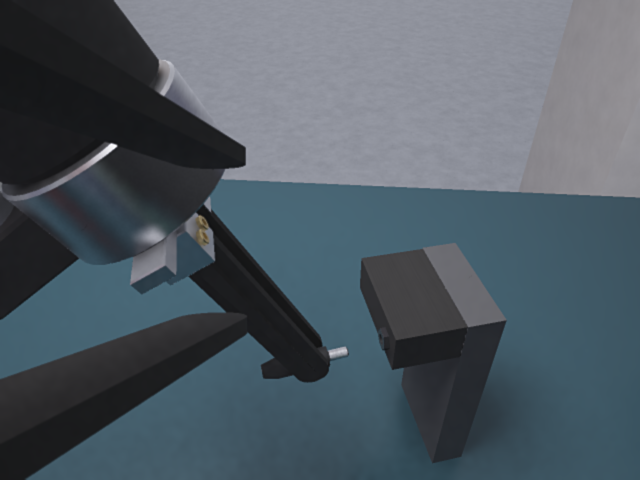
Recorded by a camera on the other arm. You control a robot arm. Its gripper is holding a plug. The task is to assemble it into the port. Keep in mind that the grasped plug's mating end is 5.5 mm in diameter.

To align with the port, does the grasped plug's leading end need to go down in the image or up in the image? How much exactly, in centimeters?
up, 0.30 cm
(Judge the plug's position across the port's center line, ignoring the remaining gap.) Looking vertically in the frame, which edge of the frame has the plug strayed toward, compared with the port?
The bottom edge
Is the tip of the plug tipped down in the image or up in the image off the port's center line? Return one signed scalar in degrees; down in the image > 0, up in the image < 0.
-3
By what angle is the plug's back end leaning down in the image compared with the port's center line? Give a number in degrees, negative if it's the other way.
3
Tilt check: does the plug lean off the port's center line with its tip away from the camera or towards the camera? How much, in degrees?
away, 2°
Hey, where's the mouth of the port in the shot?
[381, 339]
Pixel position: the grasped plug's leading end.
[347, 351]
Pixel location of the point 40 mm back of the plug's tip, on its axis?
[272, 369]
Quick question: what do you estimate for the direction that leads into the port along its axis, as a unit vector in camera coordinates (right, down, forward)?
[0.98, -0.14, 0.17]
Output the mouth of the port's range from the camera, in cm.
27.3 cm
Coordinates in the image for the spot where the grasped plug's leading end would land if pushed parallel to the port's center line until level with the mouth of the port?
[382, 345]
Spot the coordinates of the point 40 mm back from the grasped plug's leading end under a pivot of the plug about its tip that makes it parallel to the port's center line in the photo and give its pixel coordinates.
[271, 365]
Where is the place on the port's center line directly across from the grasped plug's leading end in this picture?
[346, 345]
